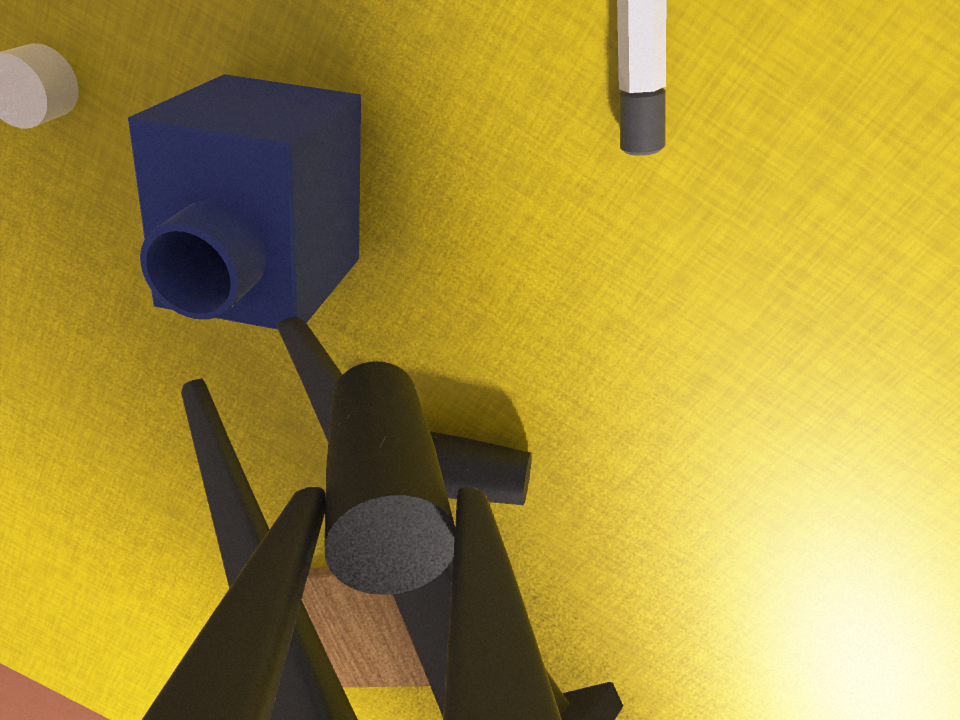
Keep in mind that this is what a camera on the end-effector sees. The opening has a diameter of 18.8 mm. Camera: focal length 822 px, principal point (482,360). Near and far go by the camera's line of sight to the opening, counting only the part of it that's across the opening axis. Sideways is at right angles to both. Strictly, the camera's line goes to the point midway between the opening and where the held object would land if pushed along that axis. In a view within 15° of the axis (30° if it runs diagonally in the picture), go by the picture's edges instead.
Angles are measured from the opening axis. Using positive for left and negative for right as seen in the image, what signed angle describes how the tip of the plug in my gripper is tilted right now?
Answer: 16°
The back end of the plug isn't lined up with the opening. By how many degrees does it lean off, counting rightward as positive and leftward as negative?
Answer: +16°
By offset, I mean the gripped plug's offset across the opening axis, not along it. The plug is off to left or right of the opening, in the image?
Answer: Right
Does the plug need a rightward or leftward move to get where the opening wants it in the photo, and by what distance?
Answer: Leftward, 43.0 mm
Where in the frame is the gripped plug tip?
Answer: (374,396)
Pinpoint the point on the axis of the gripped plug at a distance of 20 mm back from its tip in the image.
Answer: (382,461)
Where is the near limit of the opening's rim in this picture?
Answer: (209,244)
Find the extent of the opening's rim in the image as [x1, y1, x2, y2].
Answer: [146, 231, 230, 313]
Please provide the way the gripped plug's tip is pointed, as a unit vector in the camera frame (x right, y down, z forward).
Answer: [-0.17, -0.51, 0.84]
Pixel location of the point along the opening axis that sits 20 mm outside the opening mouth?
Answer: (134,317)
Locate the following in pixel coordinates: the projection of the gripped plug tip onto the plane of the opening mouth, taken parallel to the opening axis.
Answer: (400,351)
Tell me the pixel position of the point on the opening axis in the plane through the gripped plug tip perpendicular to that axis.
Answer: (142,311)
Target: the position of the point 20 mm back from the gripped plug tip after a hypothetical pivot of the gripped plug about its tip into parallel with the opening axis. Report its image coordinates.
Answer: (337,460)
